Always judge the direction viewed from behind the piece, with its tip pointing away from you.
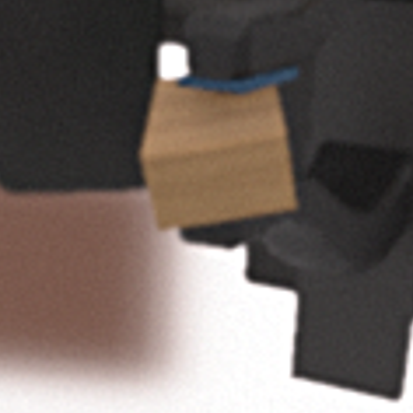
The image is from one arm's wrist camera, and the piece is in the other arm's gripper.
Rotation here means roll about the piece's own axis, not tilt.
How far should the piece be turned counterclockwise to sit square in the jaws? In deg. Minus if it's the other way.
13
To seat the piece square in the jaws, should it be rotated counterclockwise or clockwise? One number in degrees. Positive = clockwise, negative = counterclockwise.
-13
